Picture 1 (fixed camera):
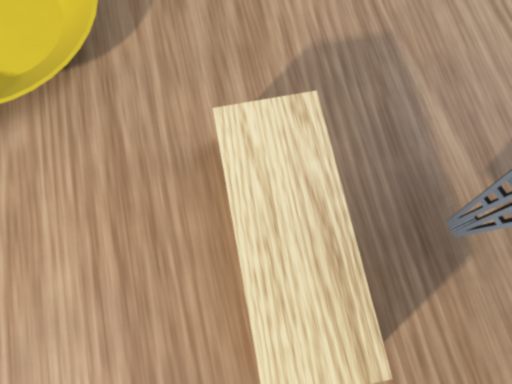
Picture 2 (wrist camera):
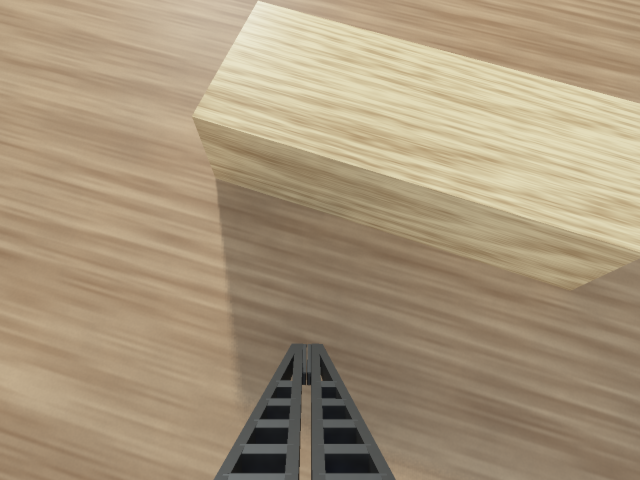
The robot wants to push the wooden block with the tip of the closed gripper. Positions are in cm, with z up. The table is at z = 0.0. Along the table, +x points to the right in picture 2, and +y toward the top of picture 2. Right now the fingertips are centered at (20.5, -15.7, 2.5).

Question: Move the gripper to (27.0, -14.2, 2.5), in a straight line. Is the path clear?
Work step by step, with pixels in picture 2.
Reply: Path of the gripper's tip: (307, 349) to (508, 301)
Height above the table: 2.5 cm to 2.5 cm
Nothing is in the way.
Answer: Yes

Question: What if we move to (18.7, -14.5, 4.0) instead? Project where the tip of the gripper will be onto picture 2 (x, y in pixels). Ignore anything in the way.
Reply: (241, 296)

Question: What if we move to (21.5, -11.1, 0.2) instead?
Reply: (331, 238)

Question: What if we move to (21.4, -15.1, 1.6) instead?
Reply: (332, 334)
